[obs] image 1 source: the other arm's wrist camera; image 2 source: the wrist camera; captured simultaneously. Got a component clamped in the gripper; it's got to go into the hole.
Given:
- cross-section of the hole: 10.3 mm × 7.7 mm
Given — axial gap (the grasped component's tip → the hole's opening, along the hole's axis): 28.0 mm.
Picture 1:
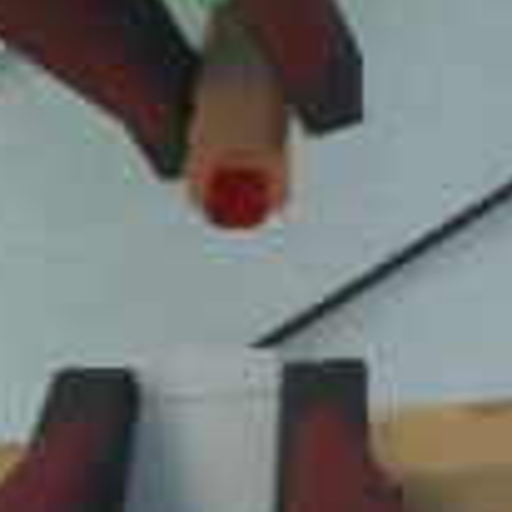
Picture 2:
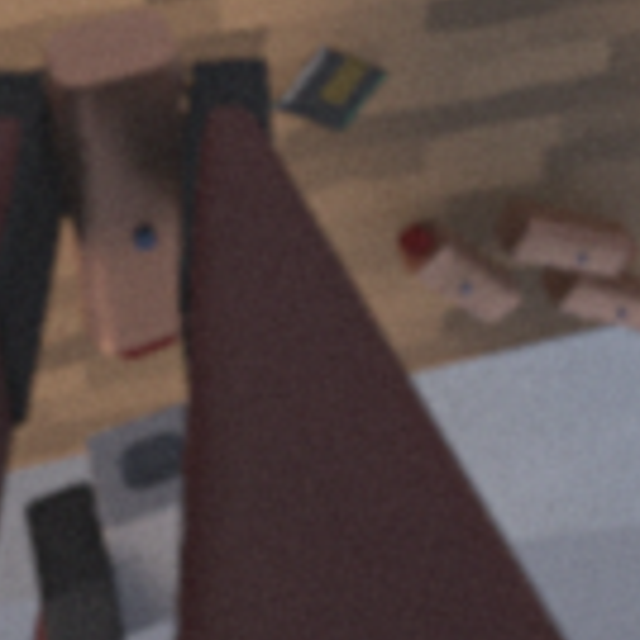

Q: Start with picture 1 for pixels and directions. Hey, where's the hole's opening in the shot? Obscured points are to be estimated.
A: (220, 384)
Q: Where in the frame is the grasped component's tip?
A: (235, 213)
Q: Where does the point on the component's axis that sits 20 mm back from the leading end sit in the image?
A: (242, 124)
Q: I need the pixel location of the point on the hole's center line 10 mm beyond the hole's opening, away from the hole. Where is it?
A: (225, 323)
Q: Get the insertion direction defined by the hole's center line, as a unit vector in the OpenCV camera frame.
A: [0.03, 0.64, -0.76]
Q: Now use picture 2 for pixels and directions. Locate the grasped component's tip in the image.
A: (146, 335)
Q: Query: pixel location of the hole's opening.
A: (153, 460)
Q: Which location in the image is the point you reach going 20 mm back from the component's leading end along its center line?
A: (132, 220)
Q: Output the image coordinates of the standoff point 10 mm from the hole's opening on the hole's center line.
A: (147, 412)
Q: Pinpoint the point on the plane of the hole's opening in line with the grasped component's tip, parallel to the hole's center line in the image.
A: (163, 476)
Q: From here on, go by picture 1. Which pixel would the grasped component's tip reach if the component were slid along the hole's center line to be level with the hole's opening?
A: (223, 370)
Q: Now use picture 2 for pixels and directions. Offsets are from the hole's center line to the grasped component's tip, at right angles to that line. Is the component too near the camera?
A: Yes
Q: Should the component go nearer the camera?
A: No
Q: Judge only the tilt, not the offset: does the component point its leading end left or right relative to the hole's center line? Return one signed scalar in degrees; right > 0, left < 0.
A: 0
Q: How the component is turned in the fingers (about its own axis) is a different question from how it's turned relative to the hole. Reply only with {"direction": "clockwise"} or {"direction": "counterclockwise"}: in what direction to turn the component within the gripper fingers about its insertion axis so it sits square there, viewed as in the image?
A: {"direction": "clockwise"}
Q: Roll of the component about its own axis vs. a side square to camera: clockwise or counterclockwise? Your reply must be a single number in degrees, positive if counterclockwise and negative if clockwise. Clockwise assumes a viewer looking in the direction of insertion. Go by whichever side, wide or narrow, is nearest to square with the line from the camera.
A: 10
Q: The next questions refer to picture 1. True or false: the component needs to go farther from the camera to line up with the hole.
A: True
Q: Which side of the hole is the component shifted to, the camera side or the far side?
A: The camera side, 3.0 mm.
